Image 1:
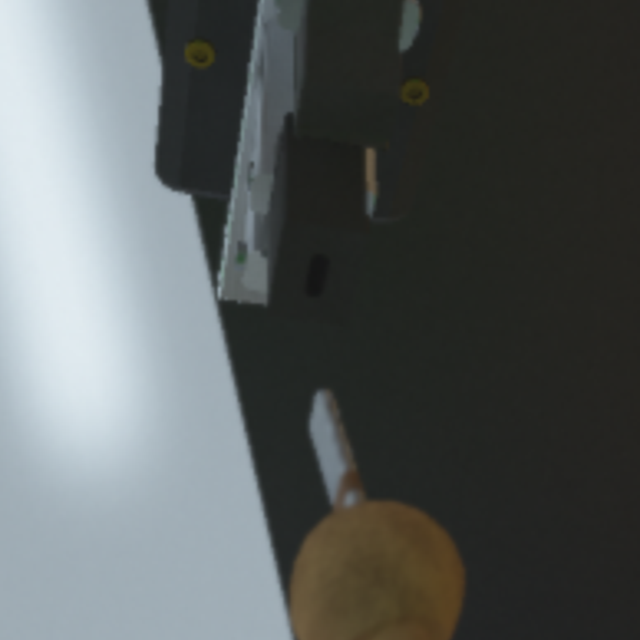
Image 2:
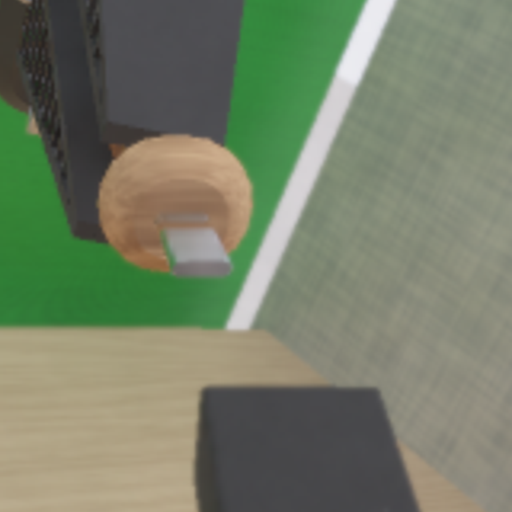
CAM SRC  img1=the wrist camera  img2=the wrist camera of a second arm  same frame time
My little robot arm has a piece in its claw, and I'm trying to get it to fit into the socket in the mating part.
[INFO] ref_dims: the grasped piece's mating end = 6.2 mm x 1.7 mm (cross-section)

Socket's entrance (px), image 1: (316, 275)
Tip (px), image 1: (320, 409)
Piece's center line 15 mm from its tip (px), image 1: (353, 519)
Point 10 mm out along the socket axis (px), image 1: (317, 331)
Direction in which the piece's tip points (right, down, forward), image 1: [-0.27, -0.74, 0.62]
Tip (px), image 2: (201, 269)
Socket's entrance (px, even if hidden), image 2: (284, 436)
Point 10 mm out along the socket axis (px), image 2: (269, 369)
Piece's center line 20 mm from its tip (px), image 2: (178, 213)
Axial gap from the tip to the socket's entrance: 27.0 mm
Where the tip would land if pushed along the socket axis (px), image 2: (230, 431)
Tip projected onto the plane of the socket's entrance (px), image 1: (319, 245)
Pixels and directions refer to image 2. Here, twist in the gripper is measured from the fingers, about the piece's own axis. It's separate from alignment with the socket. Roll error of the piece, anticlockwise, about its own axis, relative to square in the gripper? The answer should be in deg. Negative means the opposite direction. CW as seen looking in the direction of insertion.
-13
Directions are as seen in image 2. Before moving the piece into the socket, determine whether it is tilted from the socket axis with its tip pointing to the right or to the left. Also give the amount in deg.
5° right
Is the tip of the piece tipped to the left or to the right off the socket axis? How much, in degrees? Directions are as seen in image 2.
5° right
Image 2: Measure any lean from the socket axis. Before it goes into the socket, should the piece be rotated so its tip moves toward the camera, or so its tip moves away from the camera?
It should be rotated so its tip moves away from the camera.
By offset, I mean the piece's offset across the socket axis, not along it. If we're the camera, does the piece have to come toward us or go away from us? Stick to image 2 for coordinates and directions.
away from us
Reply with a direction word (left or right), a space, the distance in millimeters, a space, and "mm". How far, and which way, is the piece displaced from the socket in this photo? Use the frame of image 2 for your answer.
left 4.4 mm
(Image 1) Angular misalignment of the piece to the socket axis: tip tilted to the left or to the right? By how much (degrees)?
12° left
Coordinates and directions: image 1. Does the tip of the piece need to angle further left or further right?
Further right
